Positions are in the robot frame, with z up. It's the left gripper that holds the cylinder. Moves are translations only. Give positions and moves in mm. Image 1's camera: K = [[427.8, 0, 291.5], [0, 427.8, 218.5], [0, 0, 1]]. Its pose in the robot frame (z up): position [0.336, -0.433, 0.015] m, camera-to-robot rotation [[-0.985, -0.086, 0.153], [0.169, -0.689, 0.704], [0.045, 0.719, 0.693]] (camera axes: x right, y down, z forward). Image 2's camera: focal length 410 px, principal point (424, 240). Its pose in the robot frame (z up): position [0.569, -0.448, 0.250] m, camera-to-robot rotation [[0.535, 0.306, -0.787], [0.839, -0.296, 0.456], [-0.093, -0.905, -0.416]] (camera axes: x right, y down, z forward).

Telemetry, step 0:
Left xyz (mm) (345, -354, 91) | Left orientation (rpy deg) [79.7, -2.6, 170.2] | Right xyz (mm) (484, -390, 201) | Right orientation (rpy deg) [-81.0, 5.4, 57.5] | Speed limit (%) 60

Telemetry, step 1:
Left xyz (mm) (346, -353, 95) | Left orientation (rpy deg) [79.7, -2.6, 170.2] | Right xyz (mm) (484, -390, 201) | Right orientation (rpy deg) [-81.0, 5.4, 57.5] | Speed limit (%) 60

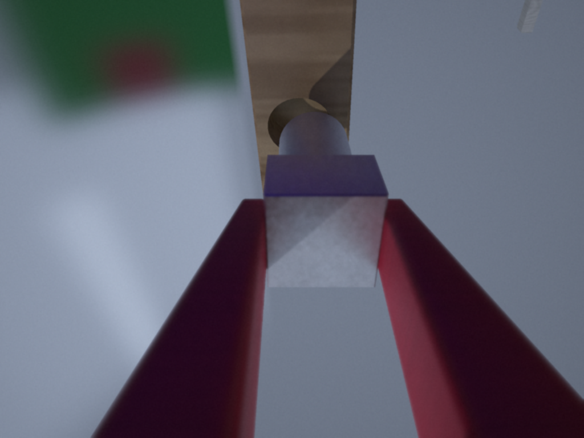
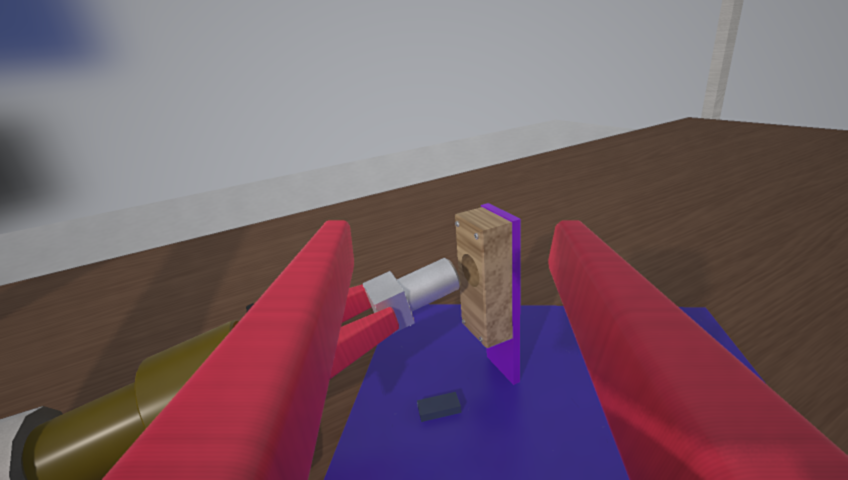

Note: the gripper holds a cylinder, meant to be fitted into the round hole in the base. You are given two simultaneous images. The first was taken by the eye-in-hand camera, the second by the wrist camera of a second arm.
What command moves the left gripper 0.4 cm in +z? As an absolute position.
(346, -353, 99)
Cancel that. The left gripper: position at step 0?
(345, -354, 91)
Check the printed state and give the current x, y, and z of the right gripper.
(484, -390, 201)
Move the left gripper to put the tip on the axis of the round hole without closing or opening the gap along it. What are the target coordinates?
(351, -354, 96)
